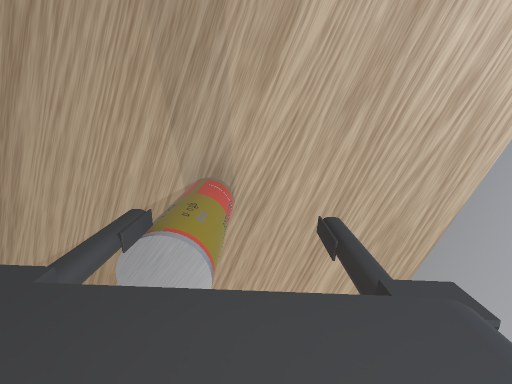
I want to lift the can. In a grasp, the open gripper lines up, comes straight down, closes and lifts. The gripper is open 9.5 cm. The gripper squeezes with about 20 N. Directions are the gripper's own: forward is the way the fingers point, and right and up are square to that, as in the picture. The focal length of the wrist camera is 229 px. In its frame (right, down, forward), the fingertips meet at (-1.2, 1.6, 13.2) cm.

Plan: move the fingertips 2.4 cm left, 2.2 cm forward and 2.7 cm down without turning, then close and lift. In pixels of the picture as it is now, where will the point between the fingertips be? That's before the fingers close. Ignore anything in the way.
(203, 241)

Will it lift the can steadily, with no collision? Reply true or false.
true

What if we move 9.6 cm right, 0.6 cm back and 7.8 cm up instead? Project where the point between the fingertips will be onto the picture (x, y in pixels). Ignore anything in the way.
(447, 77)

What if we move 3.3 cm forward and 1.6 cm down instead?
(238, 221)

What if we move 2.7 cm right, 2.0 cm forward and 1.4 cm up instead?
(280, 189)

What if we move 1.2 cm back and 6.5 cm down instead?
(231, 327)
